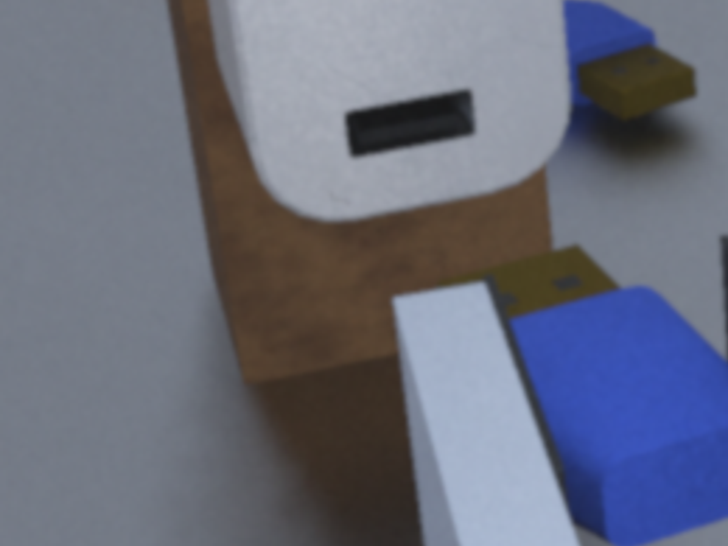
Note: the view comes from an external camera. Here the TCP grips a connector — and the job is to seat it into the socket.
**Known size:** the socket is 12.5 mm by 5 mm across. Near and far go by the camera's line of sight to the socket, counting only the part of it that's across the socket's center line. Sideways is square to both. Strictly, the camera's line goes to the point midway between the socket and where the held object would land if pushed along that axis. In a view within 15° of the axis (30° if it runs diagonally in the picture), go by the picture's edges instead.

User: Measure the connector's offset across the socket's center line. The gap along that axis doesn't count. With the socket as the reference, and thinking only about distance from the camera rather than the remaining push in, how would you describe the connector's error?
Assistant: Closer to the camera than the target
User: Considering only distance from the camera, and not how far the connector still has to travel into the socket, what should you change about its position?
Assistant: Move it farther from the camera
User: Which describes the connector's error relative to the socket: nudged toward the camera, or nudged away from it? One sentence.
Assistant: It's nudged toward the camera.
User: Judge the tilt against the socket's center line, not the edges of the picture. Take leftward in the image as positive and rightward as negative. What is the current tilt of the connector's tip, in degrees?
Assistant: 7°
